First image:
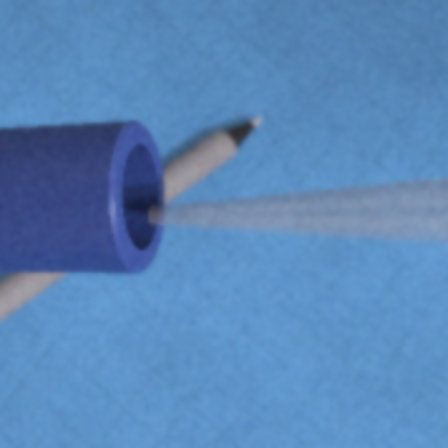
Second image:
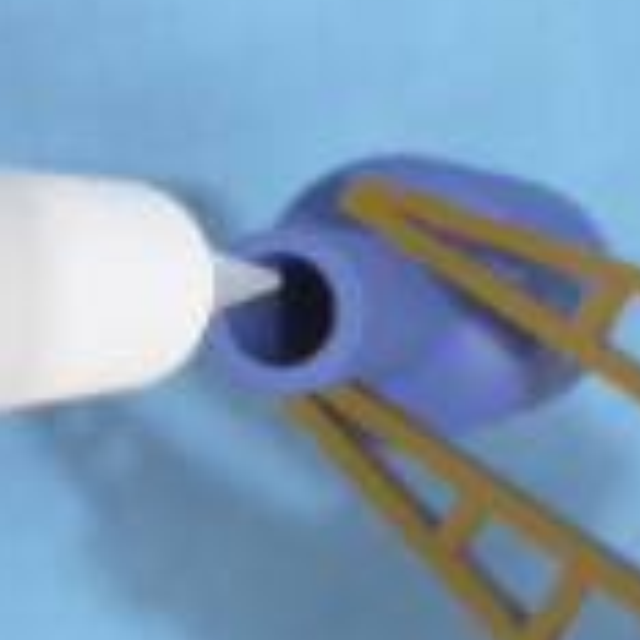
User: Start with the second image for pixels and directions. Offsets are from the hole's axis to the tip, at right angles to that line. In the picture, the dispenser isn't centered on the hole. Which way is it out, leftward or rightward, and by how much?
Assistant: Leftward, 0.8 mm
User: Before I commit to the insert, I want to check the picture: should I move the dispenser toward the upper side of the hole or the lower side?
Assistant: Move it toward the lower side in the picture.
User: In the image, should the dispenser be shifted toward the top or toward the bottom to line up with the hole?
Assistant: Toward the bottom
